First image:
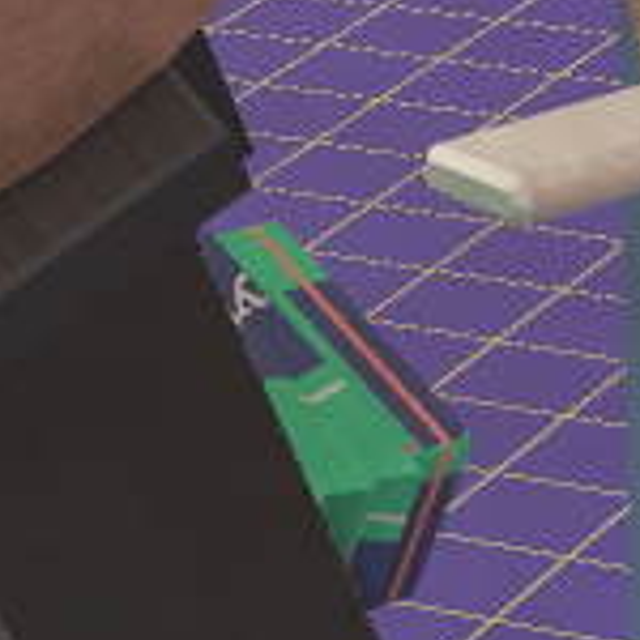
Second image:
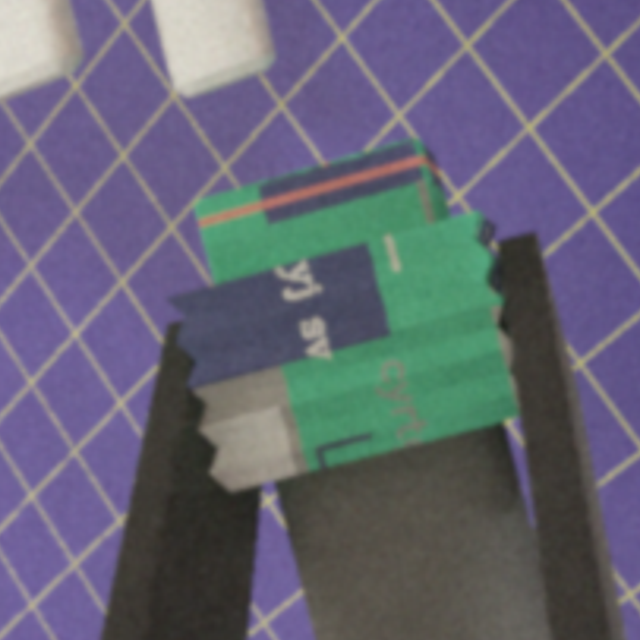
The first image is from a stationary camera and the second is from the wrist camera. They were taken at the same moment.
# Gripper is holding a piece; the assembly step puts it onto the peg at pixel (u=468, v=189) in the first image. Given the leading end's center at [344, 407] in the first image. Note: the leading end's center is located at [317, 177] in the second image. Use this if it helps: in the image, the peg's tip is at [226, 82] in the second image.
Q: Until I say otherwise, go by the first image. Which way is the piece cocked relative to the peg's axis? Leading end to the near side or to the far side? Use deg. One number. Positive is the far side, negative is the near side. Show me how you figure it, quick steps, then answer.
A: If it were straight, the piece would be seen about 57° from end-on
It's seen about 54° from end-on
Its back end leans 57 - 54 = 3° to the near side, so its leading end points to the far side
Final answer: 3

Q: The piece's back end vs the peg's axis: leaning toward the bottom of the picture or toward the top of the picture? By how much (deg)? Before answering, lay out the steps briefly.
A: Leading end at [344, 407]
10 mm back along its center line: [228, 441]
If it were straight, that would be at [224, 445]
The difference has a component of 2.5 px toward the top of the picture
At about 14.88 px/mm, that's 2.5 / 14.88 = 0.2 mm
Its back end leans asin(0.2 / 10) = 1° that way, so its leading end points toward the bottom of the picture
Final answer: 1° up

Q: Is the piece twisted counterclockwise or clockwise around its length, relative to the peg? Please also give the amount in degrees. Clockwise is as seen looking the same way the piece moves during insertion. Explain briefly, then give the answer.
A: Across its leading end, its midline runs from [246, 297] to [445, 521]
Matched to the peg, that would run from [236, 361] to [456, 455]
So it's rolled about 25° clockwise
Final answer: 25° clockwise

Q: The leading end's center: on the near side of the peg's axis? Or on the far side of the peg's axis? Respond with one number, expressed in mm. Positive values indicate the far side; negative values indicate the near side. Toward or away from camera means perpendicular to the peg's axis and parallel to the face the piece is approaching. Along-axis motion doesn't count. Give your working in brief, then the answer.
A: The first image: leading end at [344, 407], peg at [468, 189]
The second image: leading end at [317, 177], peg at [226, 82]
Let g be the gap along the axis, d the offset away from the first image's camera, and s the offset downward in the first image
s ≈ 11.7 mm
In the first image it looks 12.2 mm out along the axis: 0.82 g + 0.57 d - 0.01 s = 12.2
In the second image it looks 11.4 mm out along the axis: 0.99 g + 0.14 d + 0.07 s = 11.4
Solving: g = 9.6 mm, d = 7.8 mm
Final answer: 7.8

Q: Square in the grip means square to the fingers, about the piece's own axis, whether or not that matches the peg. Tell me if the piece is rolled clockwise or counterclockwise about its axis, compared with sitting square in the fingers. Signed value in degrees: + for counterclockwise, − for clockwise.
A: 0

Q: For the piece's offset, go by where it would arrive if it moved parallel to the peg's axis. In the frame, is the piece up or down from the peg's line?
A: It's down from the line in the frame.

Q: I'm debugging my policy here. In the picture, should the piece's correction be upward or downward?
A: Upward
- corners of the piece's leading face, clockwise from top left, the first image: [275, 212], [478, 437], [413, 603], [217, 379]
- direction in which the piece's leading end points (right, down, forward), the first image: [0.83, -0.23, 0.51]
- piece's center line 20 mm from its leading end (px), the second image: [367, 364]
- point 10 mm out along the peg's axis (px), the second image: [252, 186]
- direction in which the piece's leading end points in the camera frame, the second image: [-0.25, -0.97, 0.01]
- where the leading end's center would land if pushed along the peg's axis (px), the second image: [295, 87]
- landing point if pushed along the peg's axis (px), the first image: [455, 372]
